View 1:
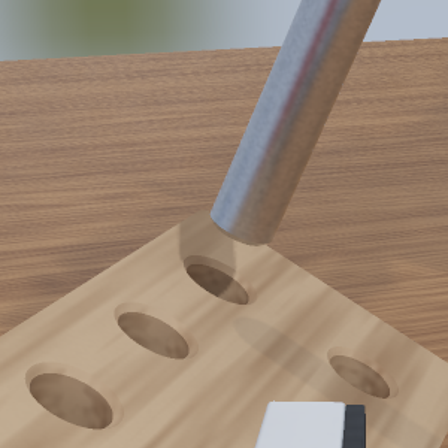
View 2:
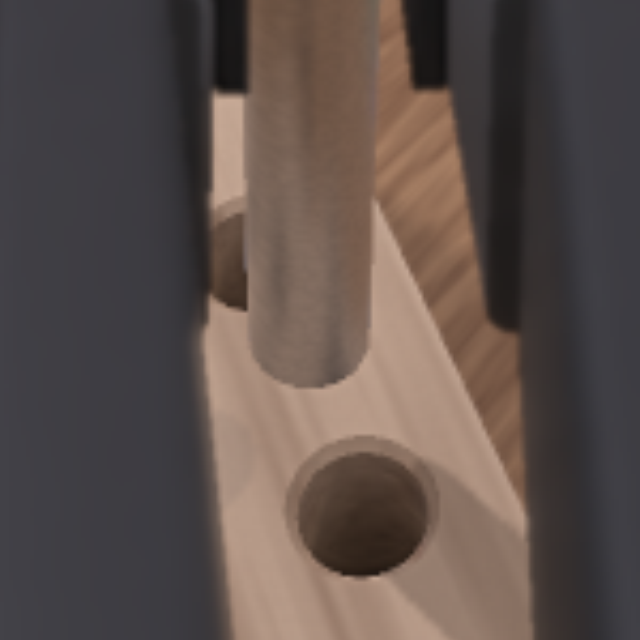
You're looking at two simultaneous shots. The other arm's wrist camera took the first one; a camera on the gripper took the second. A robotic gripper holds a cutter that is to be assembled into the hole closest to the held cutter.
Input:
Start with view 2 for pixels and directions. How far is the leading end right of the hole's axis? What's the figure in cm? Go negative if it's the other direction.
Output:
-0.22
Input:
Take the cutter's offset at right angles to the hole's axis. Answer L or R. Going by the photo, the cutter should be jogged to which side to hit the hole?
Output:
R
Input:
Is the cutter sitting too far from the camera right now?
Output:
Yes
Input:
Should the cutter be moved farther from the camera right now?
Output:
No
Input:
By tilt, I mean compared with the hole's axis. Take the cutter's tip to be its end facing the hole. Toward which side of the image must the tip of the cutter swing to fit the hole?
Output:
Right
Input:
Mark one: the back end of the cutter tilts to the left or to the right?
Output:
right
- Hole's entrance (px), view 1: [220, 279]
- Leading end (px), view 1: [239, 232]
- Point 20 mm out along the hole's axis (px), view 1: [283, 167]
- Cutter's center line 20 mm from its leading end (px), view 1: [295, 103]
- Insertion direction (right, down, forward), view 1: [-0.49, 0.76, 0.42]
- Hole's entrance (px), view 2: [362, 507]
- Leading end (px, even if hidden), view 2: [308, 341]
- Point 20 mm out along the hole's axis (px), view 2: [341, 364]
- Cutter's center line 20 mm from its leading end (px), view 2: [309, 180]
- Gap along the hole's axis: 1.13 cm
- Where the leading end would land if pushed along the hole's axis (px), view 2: [321, 420]
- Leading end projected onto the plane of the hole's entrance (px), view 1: [203, 296]
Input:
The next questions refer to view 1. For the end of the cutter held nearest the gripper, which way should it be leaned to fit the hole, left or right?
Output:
right
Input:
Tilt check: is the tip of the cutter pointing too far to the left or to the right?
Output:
right
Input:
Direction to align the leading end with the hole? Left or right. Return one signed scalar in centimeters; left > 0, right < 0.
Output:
-0.10
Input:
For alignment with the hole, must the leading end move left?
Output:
No
